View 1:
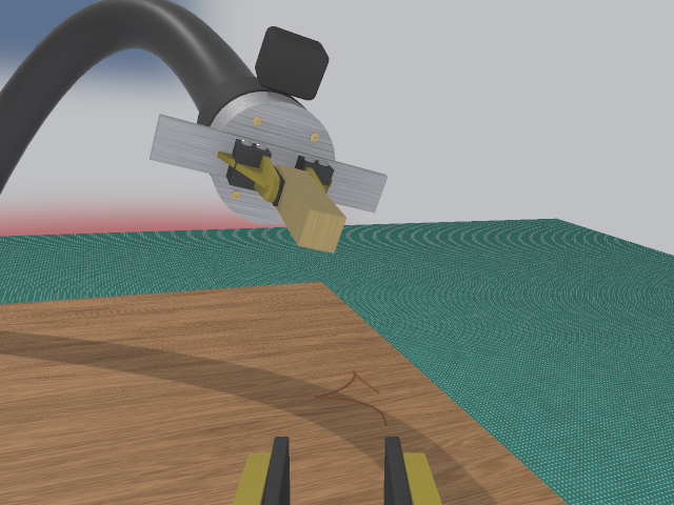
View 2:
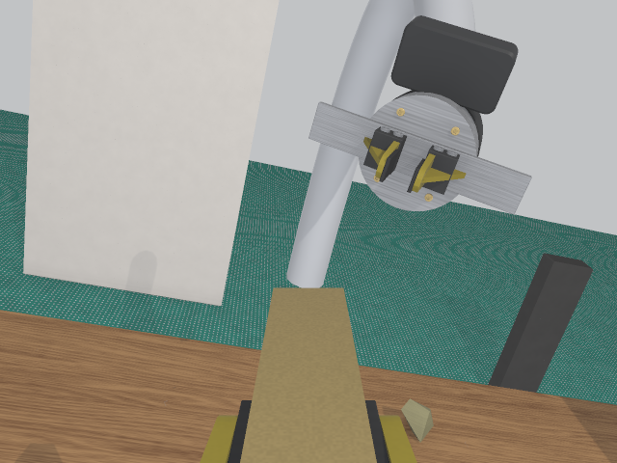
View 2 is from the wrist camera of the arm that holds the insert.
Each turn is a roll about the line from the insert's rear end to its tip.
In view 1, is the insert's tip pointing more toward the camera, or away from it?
Toward
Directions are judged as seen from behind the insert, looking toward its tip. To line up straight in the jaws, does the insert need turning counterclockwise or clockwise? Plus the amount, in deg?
0 degrees
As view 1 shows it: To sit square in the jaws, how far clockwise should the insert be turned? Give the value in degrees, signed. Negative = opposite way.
0
